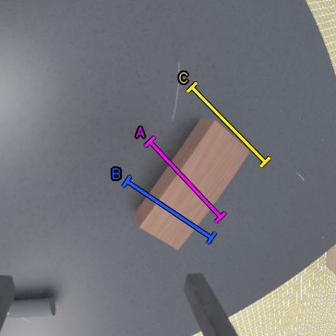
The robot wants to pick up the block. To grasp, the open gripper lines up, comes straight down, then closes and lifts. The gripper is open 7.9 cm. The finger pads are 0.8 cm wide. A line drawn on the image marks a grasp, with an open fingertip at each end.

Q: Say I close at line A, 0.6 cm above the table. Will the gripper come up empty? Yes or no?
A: No
